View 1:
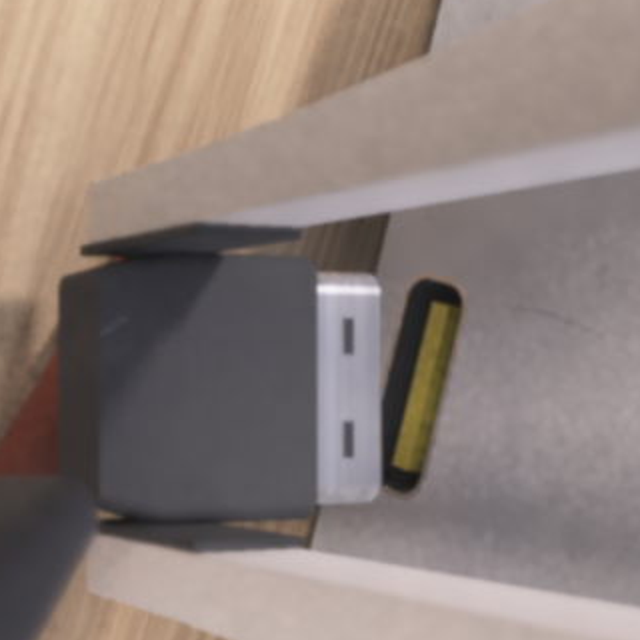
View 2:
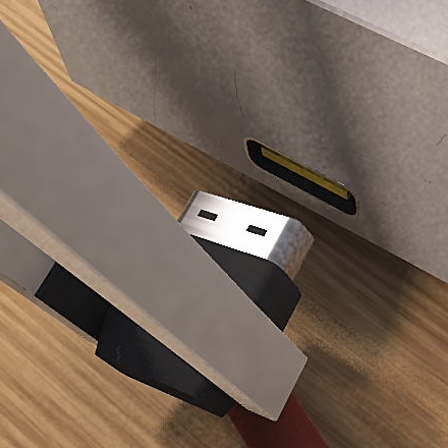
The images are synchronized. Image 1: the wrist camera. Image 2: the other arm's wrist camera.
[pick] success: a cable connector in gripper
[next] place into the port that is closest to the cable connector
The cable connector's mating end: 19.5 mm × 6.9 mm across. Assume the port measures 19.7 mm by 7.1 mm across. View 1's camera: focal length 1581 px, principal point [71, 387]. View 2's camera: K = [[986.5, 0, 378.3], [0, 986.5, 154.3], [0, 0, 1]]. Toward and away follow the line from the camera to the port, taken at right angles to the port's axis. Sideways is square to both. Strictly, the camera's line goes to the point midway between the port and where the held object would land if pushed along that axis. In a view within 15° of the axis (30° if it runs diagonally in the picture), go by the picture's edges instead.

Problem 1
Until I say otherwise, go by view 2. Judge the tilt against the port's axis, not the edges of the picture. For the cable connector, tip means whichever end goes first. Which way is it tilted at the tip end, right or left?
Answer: left
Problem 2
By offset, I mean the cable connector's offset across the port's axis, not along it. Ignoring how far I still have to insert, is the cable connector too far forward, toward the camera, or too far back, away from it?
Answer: It's too far forward.
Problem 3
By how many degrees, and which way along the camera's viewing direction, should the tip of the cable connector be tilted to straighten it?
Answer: 5° away from the camera
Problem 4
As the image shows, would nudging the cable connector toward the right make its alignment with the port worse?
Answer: No
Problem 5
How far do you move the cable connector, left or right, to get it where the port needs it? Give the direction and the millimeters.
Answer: 1.9 mm right
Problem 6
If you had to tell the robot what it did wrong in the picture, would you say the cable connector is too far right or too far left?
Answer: I'd say it's too far left.
